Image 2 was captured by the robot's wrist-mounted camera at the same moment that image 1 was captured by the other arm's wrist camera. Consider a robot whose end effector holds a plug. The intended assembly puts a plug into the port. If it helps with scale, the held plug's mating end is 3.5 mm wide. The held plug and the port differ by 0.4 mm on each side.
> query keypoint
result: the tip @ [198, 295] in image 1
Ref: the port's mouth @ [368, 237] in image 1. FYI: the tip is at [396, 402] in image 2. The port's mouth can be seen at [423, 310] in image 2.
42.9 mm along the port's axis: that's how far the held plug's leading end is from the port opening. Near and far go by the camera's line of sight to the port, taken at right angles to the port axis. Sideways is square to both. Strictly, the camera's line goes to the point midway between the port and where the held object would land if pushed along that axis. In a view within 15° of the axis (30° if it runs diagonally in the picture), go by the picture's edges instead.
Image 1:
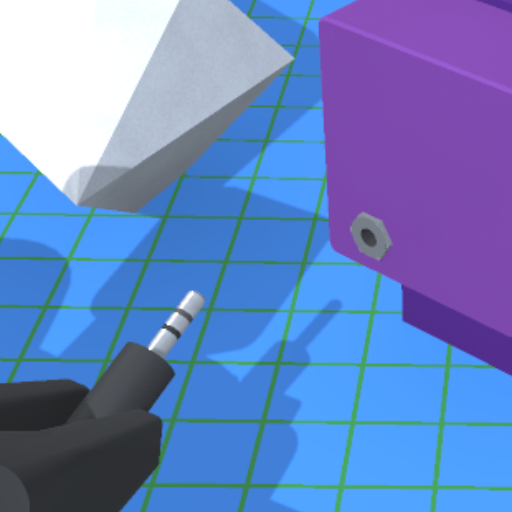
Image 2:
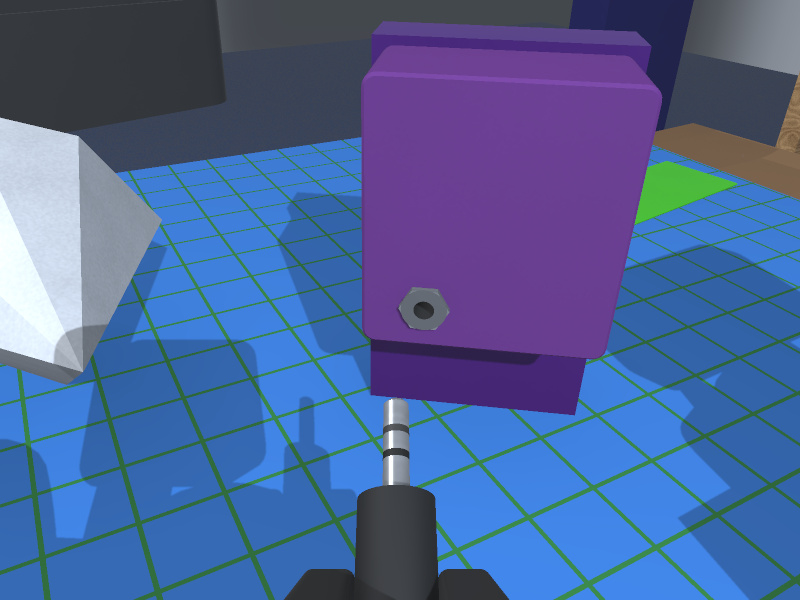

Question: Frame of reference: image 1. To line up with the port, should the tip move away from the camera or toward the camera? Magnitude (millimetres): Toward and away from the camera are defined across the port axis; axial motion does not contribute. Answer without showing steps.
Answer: Away, 7.5 mm

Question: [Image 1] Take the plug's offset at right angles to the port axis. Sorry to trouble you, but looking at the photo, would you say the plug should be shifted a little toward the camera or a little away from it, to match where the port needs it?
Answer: away

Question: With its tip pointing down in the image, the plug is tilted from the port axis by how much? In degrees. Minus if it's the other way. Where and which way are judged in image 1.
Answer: -21

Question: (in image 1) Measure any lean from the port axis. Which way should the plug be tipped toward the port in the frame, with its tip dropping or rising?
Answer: dropping

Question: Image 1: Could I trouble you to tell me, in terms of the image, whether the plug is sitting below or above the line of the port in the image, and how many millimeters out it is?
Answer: Above, 8.4 mm

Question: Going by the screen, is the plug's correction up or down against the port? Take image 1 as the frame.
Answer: The correction is down on the screen.
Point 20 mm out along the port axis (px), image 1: [297, 285]
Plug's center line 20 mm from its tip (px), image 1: [128, 388]
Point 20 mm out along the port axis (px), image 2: [413, 369]
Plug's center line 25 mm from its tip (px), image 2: [396, 591]
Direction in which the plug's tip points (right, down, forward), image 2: [0.00, -0.80, 0.60]
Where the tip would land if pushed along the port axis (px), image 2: [423, 260]
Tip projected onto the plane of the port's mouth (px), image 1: [365, 190]
